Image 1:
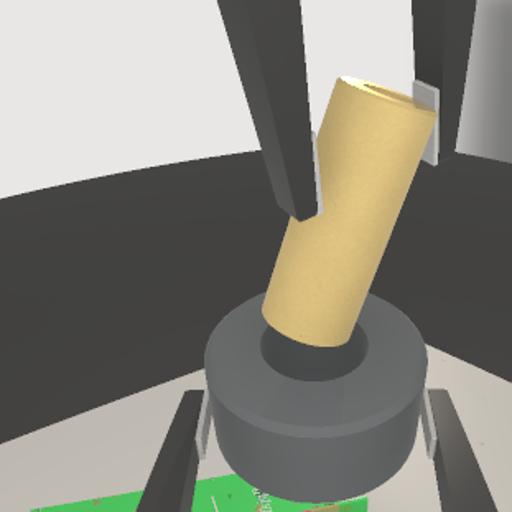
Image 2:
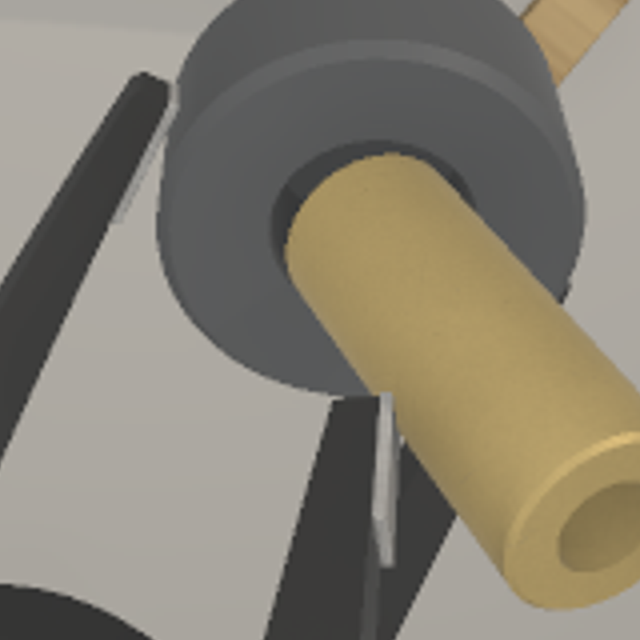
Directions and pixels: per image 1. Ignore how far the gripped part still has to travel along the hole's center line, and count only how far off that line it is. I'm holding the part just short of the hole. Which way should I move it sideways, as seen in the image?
Right.
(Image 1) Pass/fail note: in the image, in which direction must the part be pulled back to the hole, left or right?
Right
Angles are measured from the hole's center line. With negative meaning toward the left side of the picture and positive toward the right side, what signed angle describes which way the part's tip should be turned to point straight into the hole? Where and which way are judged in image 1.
+18°
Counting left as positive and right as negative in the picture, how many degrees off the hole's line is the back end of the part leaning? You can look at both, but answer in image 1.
-18°
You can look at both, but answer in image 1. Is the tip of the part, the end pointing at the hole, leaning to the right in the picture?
No
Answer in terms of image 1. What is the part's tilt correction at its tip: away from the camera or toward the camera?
The tip needs 11° away from the camera.
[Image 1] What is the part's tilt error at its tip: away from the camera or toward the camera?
The tip is off by 11° toward the camera.
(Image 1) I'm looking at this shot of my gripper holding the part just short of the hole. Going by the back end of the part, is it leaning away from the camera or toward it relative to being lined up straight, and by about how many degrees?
Away from the camera, 11°
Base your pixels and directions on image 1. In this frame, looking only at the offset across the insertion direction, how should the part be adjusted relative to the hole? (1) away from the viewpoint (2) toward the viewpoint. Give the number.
2
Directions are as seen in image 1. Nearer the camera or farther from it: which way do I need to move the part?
Nearer the camera.
